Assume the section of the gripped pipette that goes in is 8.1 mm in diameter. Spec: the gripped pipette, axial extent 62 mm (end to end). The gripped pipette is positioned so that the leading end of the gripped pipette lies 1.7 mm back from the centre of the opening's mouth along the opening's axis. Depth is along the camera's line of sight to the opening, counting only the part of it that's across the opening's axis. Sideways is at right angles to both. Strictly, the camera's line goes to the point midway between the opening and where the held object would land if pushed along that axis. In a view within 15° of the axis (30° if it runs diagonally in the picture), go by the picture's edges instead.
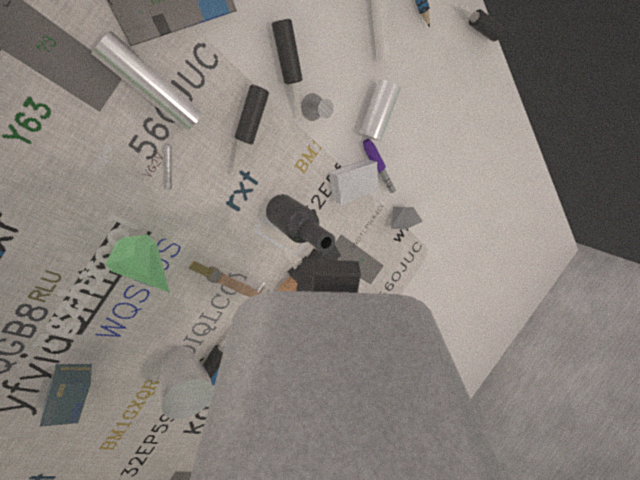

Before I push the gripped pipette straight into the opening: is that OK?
No. Tilt the gripped pipette's rear end 5° toward the top of the picture and 5° toward the viewer, pivoting on its leading end. Shift the gripped pipette 18.8 mm toward the top of the picture and 24.2 mm away from the viewer. Then slide it straight in.
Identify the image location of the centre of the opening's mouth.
(326, 242)
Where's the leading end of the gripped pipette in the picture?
(284, 247)
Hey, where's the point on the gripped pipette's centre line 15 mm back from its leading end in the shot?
(295, 260)
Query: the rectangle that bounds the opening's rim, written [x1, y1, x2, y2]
[320, 236, 331, 248]
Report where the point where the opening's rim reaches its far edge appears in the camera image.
(330, 246)
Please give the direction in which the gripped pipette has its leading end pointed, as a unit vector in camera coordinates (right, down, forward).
[-0.50, -0.48, 0.72]
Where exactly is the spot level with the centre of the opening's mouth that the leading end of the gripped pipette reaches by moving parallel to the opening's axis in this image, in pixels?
(283, 246)
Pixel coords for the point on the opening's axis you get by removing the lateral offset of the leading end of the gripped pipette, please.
(327, 243)
